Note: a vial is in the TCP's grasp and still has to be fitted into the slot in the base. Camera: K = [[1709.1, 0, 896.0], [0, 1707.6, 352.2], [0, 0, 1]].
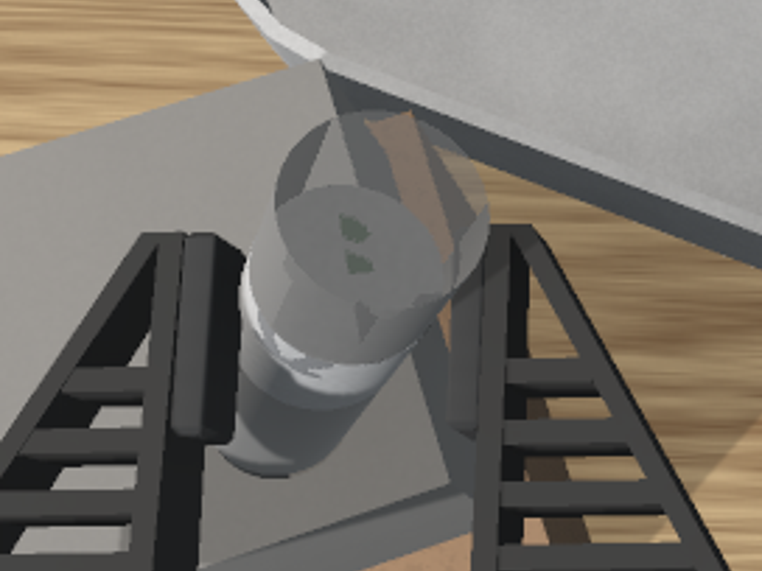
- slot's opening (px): (280, 407)
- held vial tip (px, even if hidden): (275, 406)
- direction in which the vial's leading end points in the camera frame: [-0.43, 0.24, 0.87]
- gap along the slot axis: 8.5 mm
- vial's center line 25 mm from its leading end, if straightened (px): (178, 344)
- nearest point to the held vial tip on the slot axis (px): (252, 390)
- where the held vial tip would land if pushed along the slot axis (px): (301, 424)
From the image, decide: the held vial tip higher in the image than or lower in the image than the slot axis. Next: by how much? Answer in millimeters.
1.6 mm lower
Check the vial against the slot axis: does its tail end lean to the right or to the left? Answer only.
right
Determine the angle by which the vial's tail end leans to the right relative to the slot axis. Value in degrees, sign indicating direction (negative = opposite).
23
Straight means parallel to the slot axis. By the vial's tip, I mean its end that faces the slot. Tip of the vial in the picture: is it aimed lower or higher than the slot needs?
lower
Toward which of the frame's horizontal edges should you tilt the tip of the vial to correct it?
Toward the top edge
